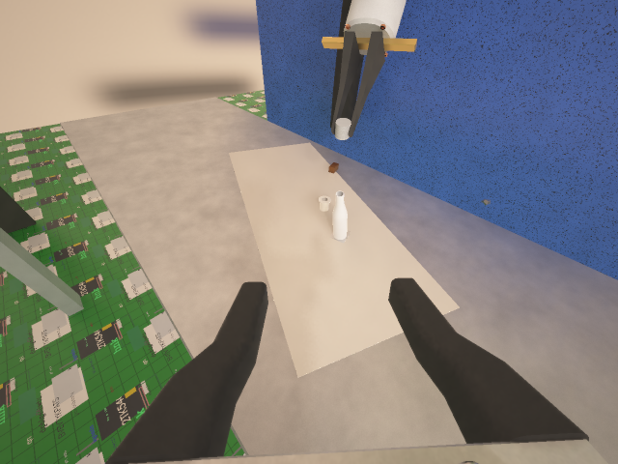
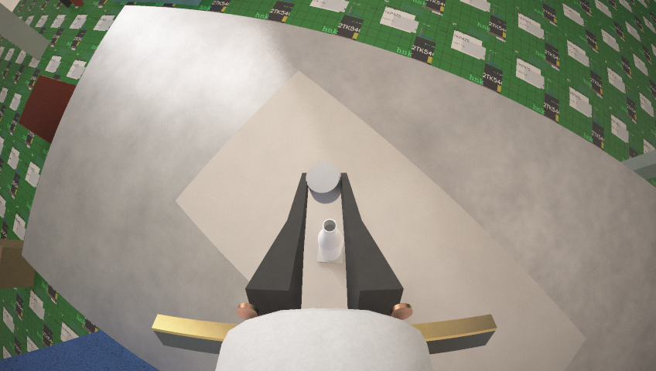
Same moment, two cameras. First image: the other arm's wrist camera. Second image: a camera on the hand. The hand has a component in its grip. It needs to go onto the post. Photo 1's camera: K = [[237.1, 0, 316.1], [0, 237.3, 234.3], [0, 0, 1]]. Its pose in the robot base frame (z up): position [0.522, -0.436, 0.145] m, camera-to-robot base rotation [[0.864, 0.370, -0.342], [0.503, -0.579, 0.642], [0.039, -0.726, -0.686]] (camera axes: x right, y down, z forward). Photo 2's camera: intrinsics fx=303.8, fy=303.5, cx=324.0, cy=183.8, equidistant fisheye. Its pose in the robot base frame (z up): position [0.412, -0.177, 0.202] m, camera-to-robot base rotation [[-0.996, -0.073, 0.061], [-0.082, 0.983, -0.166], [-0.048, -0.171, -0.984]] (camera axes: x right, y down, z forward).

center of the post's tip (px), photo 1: (339, 193)
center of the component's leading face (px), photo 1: (342, 135)
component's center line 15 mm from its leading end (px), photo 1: (343, 122)
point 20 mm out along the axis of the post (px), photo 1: (339, 182)
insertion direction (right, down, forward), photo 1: [0.08, 0.56, 0.82]
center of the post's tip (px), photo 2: (329, 225)
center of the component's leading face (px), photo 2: (326, 189)
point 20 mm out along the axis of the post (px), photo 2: (329, 217)
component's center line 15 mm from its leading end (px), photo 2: (322, 177)
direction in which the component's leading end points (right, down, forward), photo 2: [0.11, 0.39, 0.92]
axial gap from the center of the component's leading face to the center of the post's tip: 82.9 mm
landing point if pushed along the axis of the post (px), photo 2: (328, 231)
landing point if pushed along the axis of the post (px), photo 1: (341, 191)
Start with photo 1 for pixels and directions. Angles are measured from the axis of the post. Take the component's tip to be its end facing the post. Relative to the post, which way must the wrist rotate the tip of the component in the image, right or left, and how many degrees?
Right, 5 degrees
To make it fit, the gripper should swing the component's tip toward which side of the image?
Right
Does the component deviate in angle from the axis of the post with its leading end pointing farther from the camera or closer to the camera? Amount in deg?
farther, 1°
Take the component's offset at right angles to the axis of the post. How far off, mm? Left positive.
-2.8 mm
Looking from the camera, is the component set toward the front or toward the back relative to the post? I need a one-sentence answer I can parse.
It is set toward the back.
